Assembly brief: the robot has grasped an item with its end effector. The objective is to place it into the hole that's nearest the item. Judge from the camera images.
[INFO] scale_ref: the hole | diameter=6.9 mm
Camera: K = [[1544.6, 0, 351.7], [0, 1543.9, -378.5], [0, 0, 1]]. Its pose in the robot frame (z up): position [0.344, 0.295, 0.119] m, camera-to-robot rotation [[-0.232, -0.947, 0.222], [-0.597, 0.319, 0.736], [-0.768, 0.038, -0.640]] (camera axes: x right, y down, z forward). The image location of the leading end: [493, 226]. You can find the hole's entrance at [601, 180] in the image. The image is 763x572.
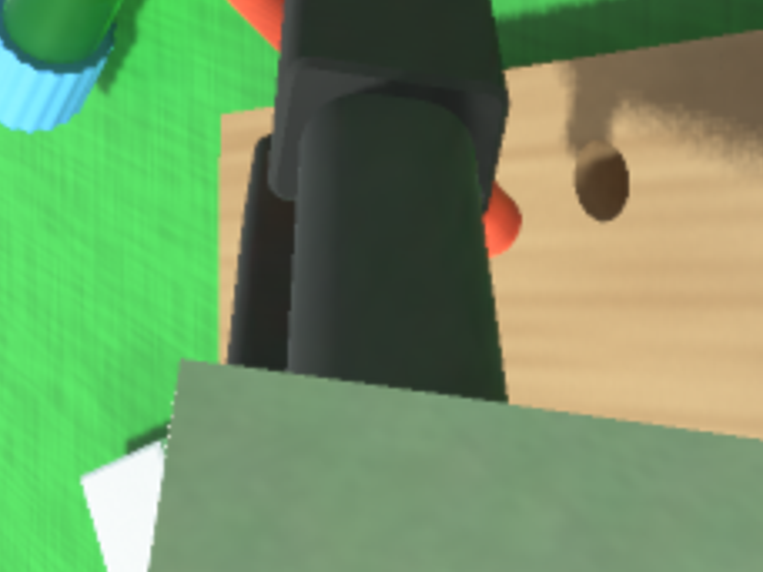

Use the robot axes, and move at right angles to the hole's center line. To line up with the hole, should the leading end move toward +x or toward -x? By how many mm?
3 mm +x
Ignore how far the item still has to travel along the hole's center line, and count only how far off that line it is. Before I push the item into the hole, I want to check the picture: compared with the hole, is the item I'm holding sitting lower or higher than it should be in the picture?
lower
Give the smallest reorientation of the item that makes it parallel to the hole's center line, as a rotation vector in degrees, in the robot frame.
[-17, -28, 5]
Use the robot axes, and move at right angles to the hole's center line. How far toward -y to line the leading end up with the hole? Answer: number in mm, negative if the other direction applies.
4
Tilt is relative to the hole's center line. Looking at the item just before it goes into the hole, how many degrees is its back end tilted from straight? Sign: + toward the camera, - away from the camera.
+18°
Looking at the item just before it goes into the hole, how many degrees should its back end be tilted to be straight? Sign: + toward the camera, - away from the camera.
-18°
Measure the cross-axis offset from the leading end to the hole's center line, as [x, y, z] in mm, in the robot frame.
[3.4, -3.9, -0.9]
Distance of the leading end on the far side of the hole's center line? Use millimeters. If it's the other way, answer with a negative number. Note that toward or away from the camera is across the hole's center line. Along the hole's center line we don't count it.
4
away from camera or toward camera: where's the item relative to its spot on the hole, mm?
away from camera, 4 mm
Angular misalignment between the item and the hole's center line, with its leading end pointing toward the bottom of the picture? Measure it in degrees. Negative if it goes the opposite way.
28
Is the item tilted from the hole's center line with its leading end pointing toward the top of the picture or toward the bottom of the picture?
Down
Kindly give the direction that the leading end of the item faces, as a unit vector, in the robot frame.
[-0.66, 0.29, -0.69]
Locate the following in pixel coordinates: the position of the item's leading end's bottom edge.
[486, 257]
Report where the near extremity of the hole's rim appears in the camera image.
[629, 180]
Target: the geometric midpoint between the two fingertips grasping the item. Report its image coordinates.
[352, 50]
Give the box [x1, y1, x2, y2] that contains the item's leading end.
[464, 196, 521, 257]
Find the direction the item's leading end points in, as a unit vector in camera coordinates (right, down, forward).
[0.51, 0.69, 0.51]
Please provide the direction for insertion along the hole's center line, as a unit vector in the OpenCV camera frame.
[0.80, 0.20, 0.56]
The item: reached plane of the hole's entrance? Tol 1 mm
No
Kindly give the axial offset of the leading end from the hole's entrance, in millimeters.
10
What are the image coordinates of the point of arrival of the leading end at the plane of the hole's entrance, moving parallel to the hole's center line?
[573, 224]
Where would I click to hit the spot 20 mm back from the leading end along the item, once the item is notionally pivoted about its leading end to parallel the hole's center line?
[305, 230]
